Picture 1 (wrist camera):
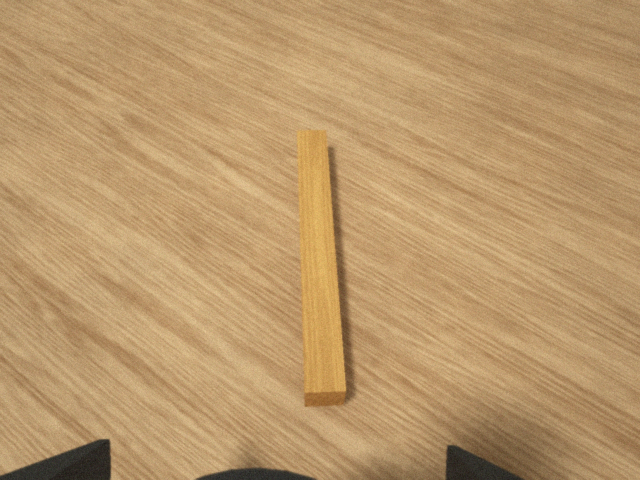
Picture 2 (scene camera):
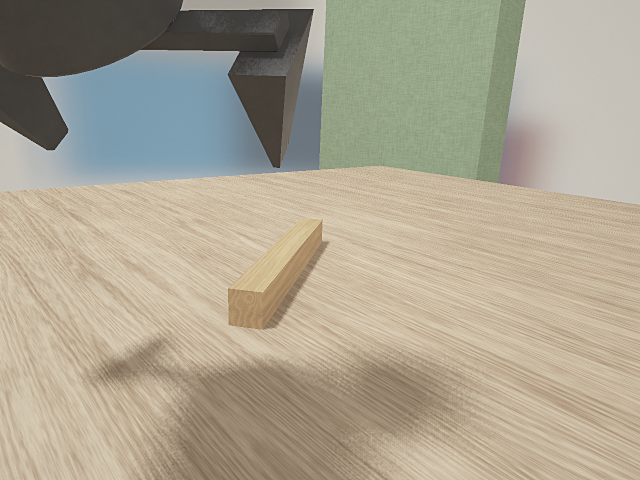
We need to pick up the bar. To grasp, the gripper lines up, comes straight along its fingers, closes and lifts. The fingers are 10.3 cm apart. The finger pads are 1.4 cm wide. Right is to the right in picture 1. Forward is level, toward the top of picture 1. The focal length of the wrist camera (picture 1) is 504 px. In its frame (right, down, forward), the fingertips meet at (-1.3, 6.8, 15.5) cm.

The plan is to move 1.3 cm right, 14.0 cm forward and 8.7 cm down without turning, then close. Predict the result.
It's held firmly, and lifts cleanly.

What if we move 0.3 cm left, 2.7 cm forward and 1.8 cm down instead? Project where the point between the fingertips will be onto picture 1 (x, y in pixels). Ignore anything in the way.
(275, 392)

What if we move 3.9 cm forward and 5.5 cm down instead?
(288, 392)

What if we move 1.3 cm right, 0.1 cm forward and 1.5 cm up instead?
(321, 448)
